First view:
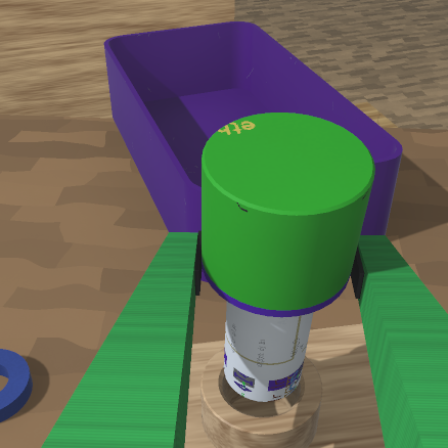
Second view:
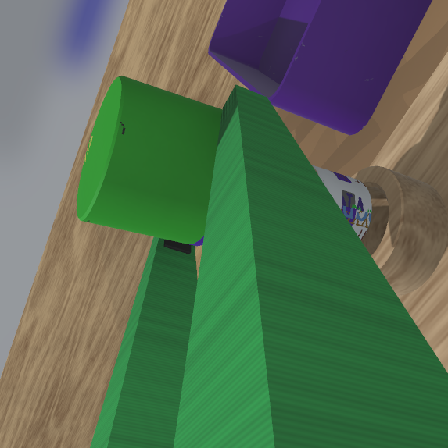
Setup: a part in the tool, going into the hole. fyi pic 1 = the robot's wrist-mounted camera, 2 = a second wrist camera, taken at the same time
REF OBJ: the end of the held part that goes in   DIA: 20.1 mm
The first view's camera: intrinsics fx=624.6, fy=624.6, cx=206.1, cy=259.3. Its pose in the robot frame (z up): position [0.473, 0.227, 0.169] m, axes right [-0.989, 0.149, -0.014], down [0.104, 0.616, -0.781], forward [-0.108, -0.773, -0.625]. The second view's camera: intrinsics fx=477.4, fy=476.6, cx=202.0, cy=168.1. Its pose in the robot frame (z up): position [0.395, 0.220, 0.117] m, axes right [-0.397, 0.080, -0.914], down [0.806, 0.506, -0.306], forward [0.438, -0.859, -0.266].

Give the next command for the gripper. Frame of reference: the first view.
Swing the part's tail end 6° further from the camera, pivoting on its tip. Shift the part 1 mm nearer to the camera. Then push it straight in.
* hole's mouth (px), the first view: (261, 382)
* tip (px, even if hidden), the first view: (262, 371)
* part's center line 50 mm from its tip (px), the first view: (279, 227)
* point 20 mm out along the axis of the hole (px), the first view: (264, 327)
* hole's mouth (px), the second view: (358, 222)
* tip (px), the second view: (347, 216)
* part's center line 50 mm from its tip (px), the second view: (172, 167)
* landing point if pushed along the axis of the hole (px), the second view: (357, 219)
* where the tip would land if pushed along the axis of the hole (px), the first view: (261, 379)

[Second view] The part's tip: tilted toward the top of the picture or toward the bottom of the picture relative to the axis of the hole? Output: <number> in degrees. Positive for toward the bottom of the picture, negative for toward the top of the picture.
-2

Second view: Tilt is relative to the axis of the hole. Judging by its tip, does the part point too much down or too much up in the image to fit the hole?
up
